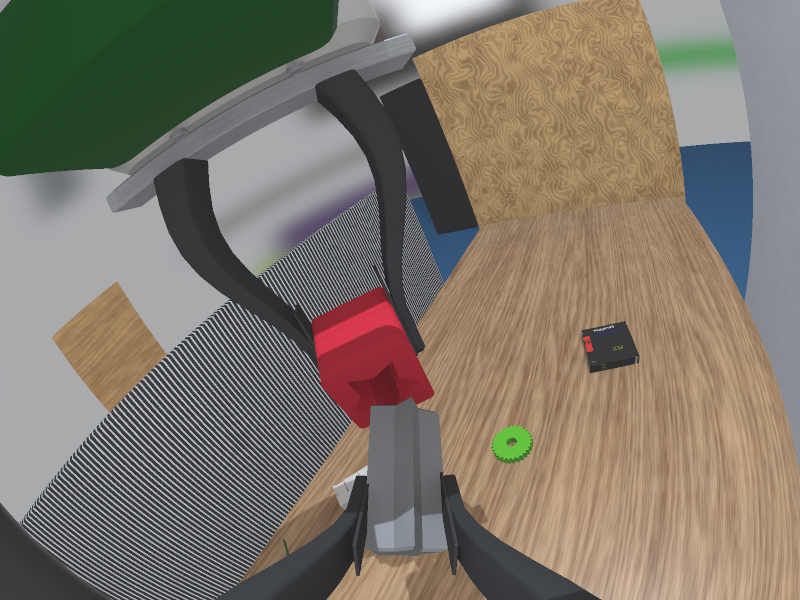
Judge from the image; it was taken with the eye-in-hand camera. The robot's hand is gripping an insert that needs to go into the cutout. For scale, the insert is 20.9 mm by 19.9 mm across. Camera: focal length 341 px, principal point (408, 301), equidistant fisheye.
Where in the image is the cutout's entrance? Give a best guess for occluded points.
(382, 390)

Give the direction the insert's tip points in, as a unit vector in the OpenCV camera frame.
[-0.01, -0.67, 0.74]

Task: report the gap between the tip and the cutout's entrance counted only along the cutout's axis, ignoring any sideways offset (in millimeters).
4.0

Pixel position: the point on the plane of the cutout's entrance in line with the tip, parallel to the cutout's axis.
(399, 403)

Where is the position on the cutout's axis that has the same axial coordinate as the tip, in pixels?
(385, 400)

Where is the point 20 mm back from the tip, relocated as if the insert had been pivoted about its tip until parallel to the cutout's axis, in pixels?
(424, 467)

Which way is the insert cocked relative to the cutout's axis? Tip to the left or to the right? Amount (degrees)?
18 degrees right

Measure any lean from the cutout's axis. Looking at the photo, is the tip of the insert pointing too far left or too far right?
It's pointing too far right.

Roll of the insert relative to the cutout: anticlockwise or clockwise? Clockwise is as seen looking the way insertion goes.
Anticlockwise

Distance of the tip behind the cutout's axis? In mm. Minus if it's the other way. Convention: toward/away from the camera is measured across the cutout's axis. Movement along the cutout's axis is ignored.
+8.9

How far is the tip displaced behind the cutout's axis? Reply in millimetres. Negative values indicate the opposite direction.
+8.9

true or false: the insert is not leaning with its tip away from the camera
true
